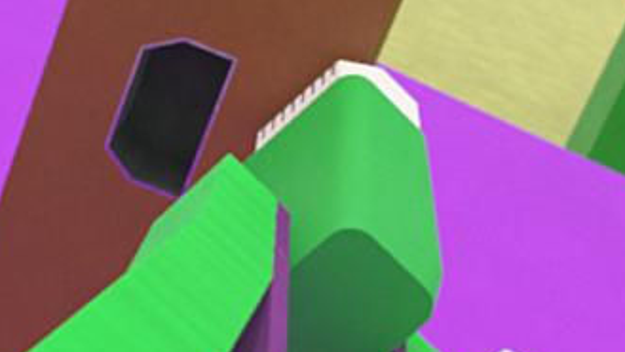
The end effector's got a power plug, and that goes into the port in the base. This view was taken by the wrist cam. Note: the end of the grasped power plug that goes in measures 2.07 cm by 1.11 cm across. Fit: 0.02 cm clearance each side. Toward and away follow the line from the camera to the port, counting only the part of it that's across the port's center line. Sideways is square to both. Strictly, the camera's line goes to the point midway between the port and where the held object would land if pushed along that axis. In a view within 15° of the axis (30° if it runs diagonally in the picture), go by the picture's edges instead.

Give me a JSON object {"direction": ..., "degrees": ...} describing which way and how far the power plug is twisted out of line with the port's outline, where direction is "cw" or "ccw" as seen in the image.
{"direction": "cw", "degrees": 25}
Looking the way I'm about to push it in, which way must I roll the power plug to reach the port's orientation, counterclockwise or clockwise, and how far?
Counterclockwise, 25°.
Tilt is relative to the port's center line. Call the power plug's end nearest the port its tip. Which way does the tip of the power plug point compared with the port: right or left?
Left
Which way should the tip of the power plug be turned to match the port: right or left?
Right
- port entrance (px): (165, 114)
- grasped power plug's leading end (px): (328, 125)
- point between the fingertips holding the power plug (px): (302, 293)
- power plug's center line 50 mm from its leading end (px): (321, 316)
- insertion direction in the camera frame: [0.09, -0.33, 0.94]
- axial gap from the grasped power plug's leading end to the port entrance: 0.002 m
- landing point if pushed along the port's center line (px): (329, 121)
